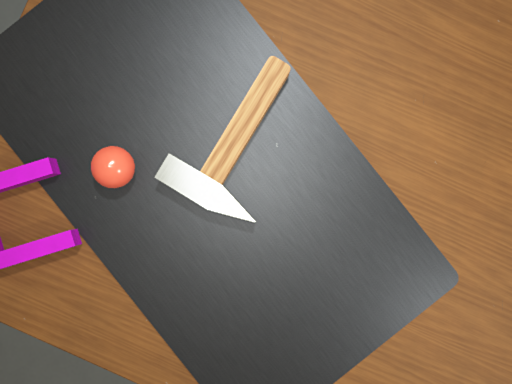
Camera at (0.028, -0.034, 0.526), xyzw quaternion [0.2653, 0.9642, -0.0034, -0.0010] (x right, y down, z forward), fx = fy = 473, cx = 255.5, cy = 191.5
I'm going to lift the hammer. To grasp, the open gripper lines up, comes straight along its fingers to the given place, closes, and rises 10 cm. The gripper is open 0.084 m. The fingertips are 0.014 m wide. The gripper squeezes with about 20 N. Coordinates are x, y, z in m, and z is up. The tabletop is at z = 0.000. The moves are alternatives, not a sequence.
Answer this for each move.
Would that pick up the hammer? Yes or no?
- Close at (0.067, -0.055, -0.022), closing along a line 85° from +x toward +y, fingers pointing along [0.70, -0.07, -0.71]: No
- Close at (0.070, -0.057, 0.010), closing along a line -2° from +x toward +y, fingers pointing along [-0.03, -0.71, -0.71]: Yes
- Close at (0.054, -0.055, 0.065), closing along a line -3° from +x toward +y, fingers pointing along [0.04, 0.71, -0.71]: No
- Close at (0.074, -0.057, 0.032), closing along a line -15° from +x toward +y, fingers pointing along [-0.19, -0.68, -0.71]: No
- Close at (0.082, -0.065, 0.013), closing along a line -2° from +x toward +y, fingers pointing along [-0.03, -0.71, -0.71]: Yes
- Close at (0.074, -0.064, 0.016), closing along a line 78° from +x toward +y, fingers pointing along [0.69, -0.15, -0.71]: No
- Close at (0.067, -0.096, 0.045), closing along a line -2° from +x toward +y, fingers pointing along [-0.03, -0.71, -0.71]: No
